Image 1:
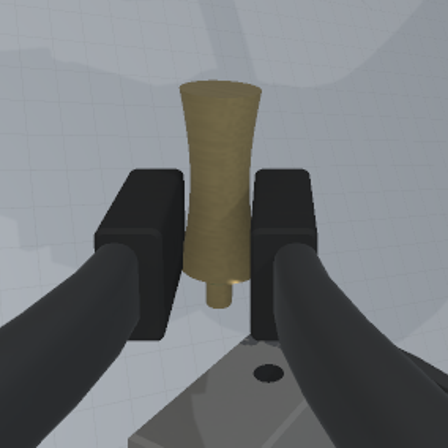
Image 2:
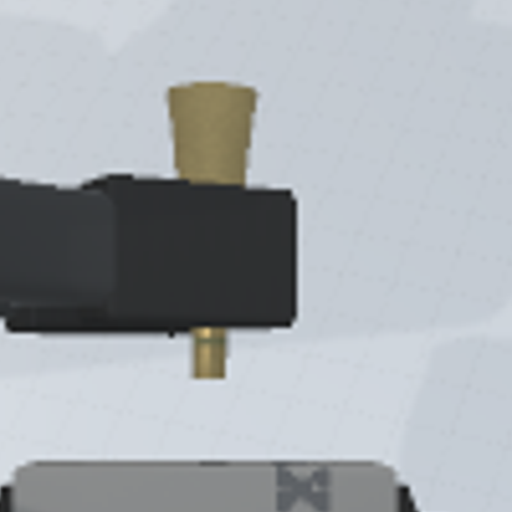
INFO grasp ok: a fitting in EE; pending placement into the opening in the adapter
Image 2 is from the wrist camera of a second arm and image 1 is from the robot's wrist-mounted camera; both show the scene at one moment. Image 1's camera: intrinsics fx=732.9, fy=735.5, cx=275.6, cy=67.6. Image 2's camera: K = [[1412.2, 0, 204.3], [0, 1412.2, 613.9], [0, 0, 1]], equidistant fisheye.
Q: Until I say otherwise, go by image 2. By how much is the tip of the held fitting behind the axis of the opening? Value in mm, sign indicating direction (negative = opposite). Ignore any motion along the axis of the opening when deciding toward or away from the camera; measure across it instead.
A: 7.5
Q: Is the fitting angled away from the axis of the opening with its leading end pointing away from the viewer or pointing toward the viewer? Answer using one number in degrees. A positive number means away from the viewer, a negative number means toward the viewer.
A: 1
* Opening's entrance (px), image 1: (268, 373)
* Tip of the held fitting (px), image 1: (219, 302)
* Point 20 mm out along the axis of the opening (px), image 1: (268, 230)
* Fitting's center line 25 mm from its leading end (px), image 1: (220, 121)
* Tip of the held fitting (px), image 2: (208, 378)
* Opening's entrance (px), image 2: (214, 462)
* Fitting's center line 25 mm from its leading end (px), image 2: (211, 134)
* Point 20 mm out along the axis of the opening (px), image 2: (214, 254)
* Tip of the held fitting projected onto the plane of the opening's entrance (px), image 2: (208, 459)
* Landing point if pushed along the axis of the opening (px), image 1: (219, 357)
